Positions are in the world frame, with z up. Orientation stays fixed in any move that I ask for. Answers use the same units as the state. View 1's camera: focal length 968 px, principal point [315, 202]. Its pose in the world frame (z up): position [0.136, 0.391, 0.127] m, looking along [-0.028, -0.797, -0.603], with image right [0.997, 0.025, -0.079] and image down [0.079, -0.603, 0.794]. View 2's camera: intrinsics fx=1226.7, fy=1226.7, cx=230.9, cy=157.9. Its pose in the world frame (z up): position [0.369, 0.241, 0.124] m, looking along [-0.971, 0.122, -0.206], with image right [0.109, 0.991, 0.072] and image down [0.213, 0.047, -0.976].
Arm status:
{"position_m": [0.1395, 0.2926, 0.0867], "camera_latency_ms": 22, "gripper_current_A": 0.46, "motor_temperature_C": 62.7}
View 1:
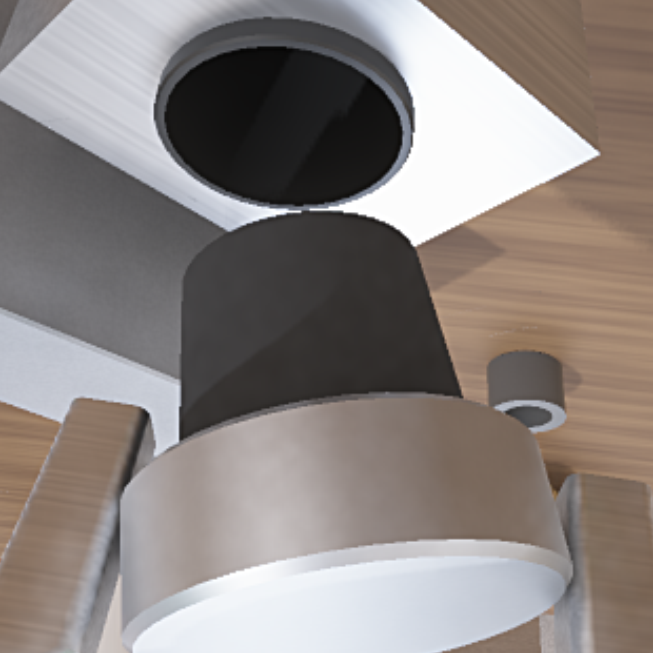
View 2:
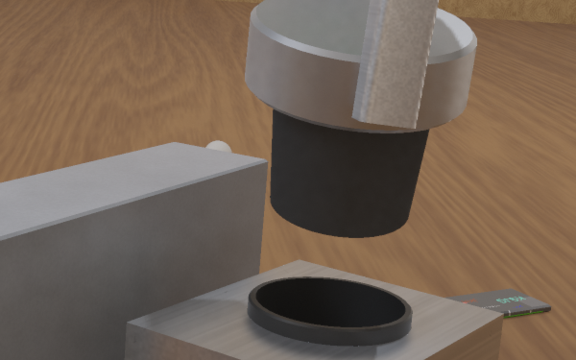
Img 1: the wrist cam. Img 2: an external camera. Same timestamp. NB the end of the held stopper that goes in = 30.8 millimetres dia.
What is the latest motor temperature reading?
62.7 C
